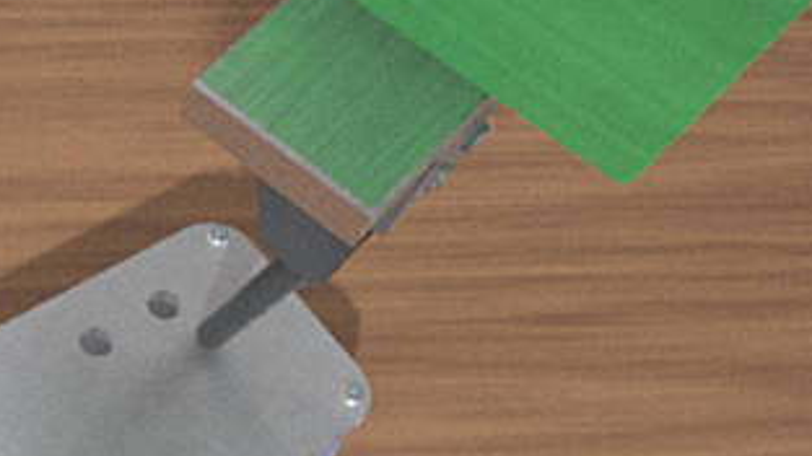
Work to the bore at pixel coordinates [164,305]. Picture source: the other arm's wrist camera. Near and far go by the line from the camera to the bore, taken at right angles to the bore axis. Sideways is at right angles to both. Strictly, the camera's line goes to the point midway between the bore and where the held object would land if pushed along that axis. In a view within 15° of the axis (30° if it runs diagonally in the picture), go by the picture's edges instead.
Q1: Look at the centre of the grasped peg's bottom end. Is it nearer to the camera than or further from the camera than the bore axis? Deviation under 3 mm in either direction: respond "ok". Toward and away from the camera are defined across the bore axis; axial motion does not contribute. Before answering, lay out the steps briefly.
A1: Lower end at x=211, y=334, bore at x=164, y=305
Gap along the axis ≈ 2.0 mm
Pushed straight in, it lands at x=209, y=339
Its miss has a component of 17.6 px nearer to the camera
Scale that way ≈ 4.11 px/mm
Offset = 17.6 / 4.11 = 4.3 mm
Answer: nearer
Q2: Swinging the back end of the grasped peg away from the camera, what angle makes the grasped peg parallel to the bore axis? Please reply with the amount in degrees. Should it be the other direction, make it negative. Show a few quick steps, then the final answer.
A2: Lower end at x=211, y=334
30 mm back along its center line: x=273, y=283
If it were straight, that would be at x=248, y=247
The difference has a component of 22.0 px nearer to the camera
At about 4.6 px/mm, that's 22.0 / 4.6 = 4.8 mm
Its back end leans asin(4.8 / 30) = 9° that way, so its lower end points further from the camera
Answer: +9
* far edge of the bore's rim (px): x=169, y=291
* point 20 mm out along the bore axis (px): x=183, y=248
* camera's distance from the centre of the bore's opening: 24.3 cm
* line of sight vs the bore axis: 34°
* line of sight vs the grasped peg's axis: 28°
